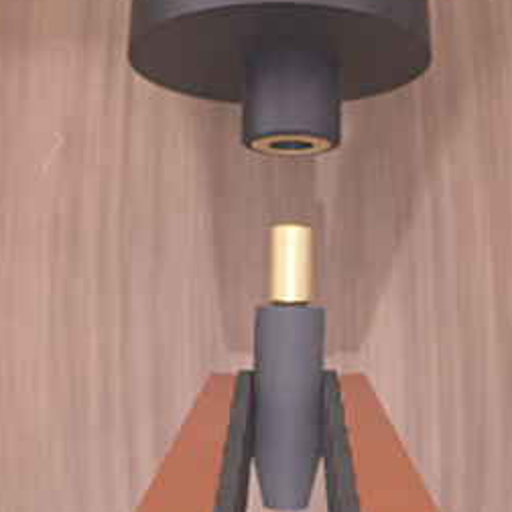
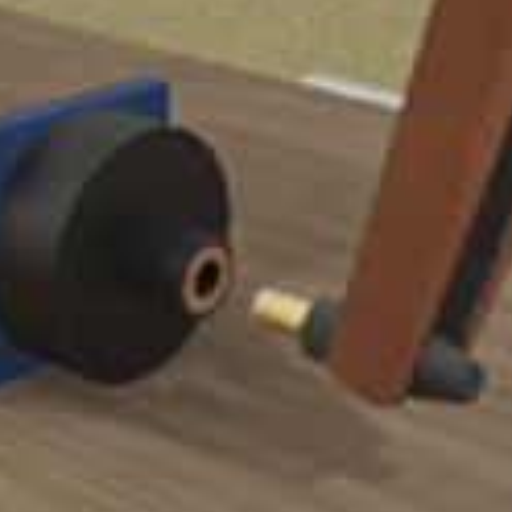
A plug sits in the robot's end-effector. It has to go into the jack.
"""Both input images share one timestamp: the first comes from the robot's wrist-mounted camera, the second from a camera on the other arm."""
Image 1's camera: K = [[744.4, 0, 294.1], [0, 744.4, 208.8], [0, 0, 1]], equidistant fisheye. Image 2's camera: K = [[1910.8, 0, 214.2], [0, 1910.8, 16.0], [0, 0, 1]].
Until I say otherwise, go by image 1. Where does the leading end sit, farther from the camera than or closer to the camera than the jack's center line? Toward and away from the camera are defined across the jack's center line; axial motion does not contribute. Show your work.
Image 1: leading end at (291, 223), jack at (291, 145)
Image 2: leading end at (259, 305), jack at (206, 278)
Let g be the gap along the axis, d the offset away from image 1's camera, and s the offset to the right in image 1
s ≈ 0.1 mm
In image 1 it looks 10.1 mm out along the axis: 0.97 g + 0.23 d = 10.1
In image 2 it looks 1.0 mm across the axis (down is positive): 0.88 d - 0.47 s = 1.0
Solving: g = 10.1 mm, d = 1.2 mm
Answer: farther
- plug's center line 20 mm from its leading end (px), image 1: (288, 376)
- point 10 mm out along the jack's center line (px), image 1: (291, 220)
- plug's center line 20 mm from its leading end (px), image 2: (369, 345)
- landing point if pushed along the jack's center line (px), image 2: (207, 286)
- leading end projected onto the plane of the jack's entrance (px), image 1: (292, 147)
